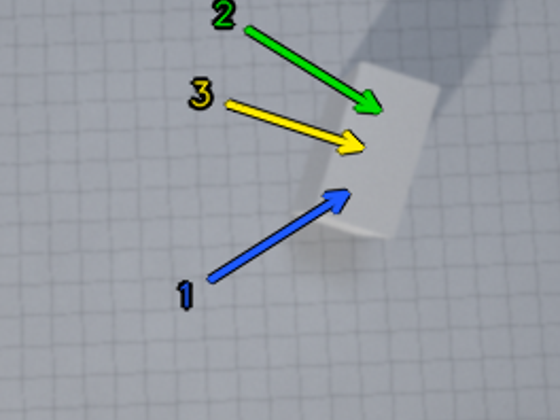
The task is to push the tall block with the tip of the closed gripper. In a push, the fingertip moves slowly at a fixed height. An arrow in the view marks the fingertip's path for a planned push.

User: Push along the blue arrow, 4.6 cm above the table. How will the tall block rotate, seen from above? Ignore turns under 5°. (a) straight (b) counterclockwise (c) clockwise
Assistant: b
